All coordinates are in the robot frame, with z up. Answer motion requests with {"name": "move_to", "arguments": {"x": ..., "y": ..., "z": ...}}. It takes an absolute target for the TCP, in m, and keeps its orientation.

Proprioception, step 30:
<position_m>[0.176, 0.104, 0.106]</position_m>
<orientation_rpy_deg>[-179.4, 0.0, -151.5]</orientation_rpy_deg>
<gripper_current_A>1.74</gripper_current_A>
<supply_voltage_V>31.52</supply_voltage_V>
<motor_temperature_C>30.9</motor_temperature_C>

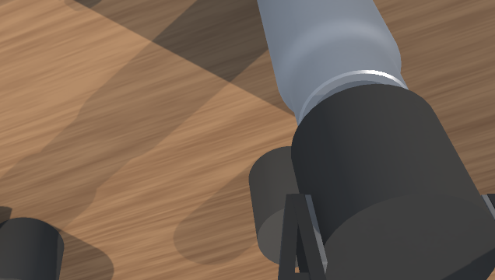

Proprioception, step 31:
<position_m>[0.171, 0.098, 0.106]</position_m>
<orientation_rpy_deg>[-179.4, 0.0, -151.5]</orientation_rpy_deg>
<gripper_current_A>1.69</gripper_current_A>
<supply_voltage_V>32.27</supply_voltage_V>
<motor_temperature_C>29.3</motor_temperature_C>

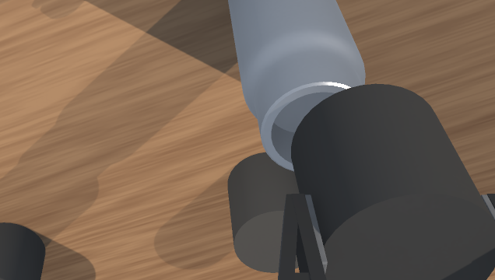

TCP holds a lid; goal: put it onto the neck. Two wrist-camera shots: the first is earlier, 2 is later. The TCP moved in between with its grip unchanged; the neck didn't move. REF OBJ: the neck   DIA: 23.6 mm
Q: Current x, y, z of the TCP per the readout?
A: [0.171, 0.098, 0.106]
